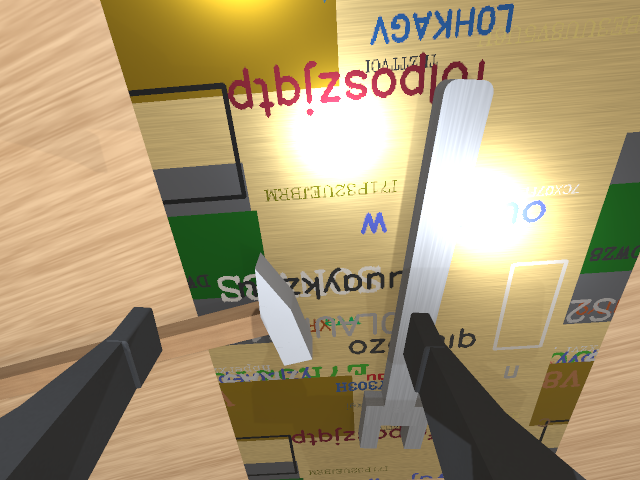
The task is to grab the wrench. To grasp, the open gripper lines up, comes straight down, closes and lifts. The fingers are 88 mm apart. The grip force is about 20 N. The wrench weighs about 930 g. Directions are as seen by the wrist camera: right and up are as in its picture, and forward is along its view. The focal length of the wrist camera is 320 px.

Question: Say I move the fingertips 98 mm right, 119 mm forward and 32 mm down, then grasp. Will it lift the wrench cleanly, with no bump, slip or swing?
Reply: Yes.

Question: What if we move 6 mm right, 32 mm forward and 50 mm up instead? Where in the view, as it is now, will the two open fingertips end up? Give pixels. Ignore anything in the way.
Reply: (208, 199) and (401, 204)

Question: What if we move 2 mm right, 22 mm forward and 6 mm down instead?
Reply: (189, 329) and (398, 333)

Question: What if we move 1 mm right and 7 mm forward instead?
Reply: (169, 324) and (402, 328)

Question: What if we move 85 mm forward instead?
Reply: (227, 291) and (369, 294)

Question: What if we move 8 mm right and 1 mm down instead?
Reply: (180, 333) and (428, 337)

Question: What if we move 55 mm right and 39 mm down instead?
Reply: (314, 440) and (559, 443)
